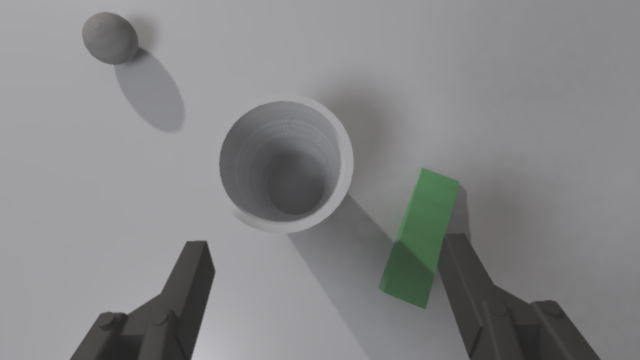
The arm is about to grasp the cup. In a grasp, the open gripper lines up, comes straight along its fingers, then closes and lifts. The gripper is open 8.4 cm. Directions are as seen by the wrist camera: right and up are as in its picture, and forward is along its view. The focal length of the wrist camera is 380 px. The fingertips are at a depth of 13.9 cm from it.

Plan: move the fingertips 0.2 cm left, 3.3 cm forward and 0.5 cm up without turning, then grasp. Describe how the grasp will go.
A finger catches its edge, and pushes it aside.

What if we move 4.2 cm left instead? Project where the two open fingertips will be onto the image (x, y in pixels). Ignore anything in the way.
(98, 257) and (326, 250)

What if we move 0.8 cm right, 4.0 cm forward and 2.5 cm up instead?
(251, 186) and (429, 180)
